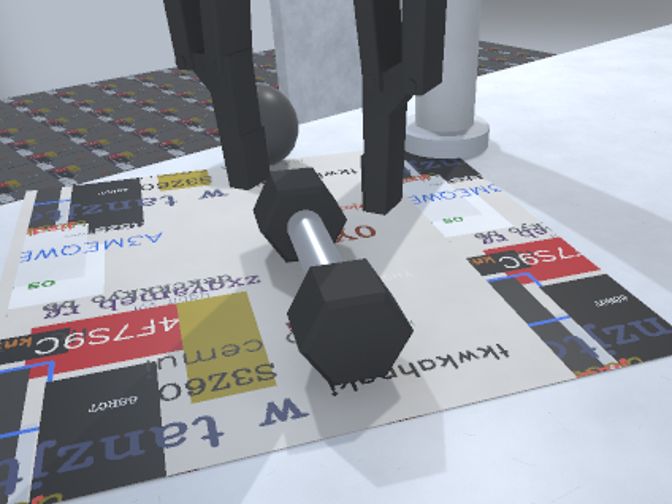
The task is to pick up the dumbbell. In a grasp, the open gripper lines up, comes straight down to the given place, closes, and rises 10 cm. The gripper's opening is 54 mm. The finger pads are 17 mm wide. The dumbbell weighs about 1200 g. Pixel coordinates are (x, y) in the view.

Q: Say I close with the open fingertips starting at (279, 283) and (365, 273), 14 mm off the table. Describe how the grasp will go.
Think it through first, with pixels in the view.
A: Way in: clear.
The fingers overlap it by 24 mm from their tips.
Width at the pads: 24 mm
Once gripped, the pads press on it head-on.
Weight: about 1200 g
Center of mass: (320, 260), 0 mm horizontally from the middle of where it's gripped
The pads can hold that.
Answer: It's held firmly, and lifts cleanly.
